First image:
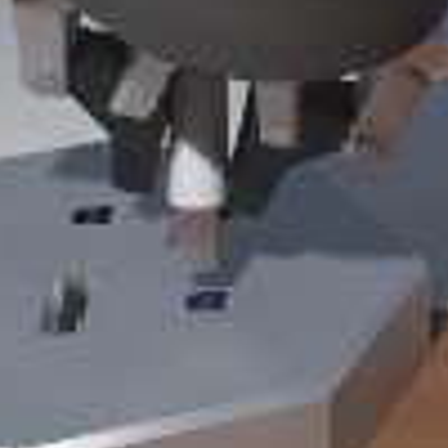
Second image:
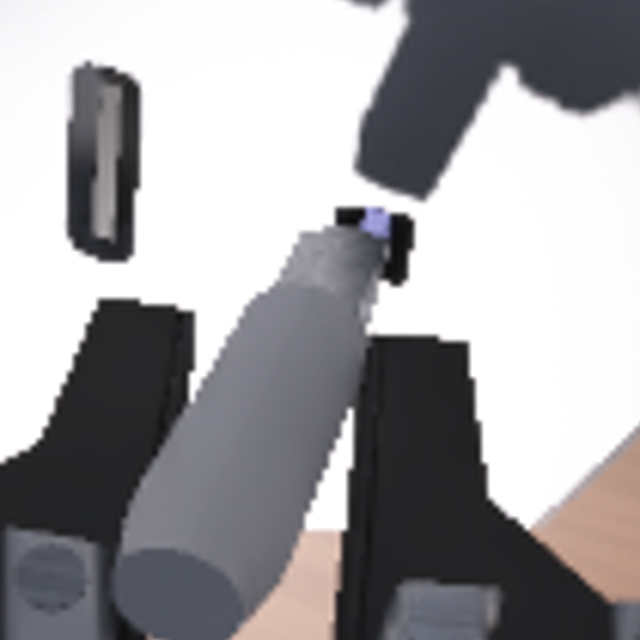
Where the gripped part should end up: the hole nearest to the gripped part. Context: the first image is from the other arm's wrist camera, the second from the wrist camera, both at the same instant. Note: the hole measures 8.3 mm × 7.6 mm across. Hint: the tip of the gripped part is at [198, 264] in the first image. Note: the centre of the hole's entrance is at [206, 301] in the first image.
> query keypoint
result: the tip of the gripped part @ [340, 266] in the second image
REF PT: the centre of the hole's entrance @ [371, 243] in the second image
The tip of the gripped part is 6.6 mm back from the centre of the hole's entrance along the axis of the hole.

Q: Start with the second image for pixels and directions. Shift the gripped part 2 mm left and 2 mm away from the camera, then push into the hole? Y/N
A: No. That move goes the wrong way. Tilt the gripped part's back end 7.3 degrees away from the camera, pivoting on its tip. Move the gripped part 2 mm right and 2 mm away from the camera. Then push it straight in.
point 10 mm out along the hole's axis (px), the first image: [203, 252]
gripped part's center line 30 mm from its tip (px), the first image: [197, 103]
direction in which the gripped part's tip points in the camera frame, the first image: [0.00, 0.95, 0.30]
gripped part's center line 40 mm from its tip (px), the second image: [191, 571]
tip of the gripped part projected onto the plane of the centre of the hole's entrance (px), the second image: [361, 223]
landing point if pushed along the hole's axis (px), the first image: [200, 297]
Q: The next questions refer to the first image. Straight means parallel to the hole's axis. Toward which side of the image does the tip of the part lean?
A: Left
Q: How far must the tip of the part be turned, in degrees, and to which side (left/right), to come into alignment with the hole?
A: 2.9 degrees, right
